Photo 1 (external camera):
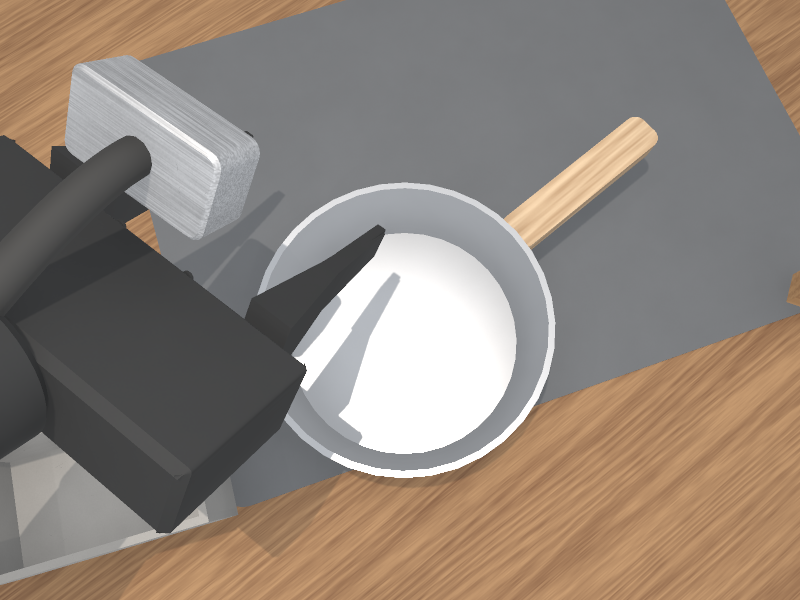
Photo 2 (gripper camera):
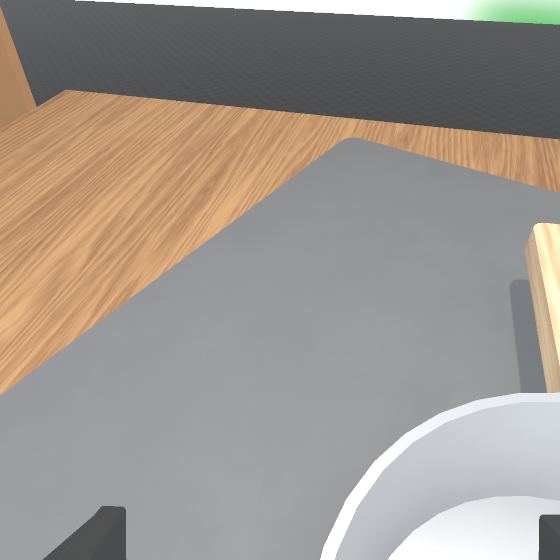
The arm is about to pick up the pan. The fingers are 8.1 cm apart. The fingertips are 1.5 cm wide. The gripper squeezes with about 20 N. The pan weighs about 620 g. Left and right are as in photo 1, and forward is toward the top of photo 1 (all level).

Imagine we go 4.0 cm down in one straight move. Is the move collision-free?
Yes.
